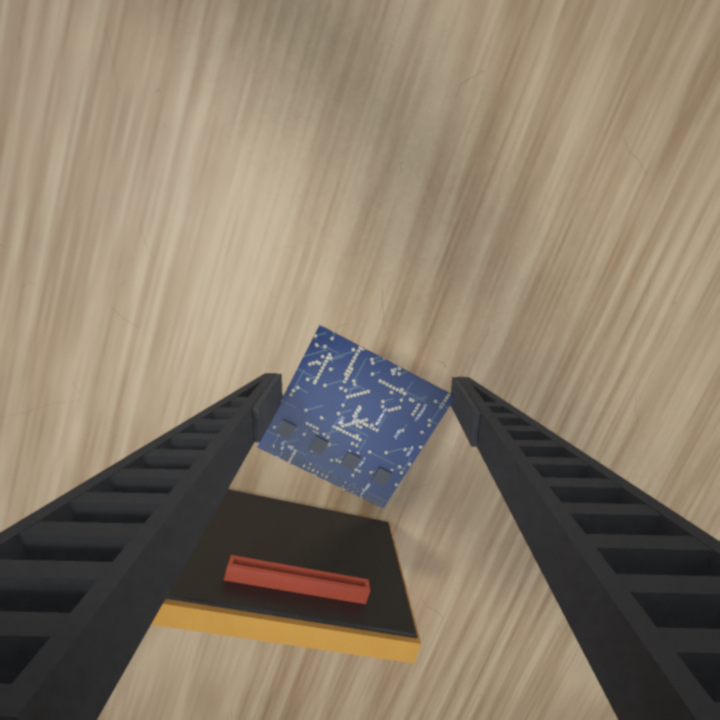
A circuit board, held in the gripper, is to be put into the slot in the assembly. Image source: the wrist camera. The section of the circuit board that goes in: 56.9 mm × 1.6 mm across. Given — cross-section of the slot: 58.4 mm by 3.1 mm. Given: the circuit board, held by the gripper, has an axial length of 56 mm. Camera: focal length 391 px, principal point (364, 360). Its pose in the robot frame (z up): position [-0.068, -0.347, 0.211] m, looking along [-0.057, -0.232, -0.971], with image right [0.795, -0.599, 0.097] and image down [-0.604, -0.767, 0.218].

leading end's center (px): (321, 477)
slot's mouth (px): (301, 573)
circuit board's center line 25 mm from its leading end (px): (350, 428)
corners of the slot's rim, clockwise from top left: (234, 558), (365, 581), (366, 587), (232, 563)
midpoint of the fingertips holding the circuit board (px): (366, 388)
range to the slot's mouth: 19.4 cm
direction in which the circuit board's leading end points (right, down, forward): [-0.47, 0.84, 0.26]
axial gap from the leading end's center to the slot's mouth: 46.9 mm
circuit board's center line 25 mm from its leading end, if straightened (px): (338, 421)
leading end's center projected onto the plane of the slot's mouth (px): (292, 575)
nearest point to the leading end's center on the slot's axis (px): (330, 476)
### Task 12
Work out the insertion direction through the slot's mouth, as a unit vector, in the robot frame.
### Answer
[-0.80, -0.60, 0.00]
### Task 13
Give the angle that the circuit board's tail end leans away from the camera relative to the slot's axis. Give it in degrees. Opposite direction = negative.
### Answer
-5
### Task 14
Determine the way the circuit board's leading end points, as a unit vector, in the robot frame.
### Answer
[-0.90, -0.42, -0.11]
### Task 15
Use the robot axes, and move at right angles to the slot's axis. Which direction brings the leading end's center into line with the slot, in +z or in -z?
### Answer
-z
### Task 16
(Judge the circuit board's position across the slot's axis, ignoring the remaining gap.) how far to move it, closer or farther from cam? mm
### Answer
farther, 2.7 mm
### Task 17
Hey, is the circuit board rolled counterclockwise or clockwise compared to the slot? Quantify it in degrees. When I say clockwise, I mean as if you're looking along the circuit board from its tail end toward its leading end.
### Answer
clockwise, 6°
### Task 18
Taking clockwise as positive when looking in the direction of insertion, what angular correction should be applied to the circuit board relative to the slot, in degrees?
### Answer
-6°
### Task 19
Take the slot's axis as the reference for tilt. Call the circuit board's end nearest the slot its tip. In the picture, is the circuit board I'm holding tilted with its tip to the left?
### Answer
Yes
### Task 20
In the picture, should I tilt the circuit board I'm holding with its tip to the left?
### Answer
No
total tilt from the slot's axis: 13°
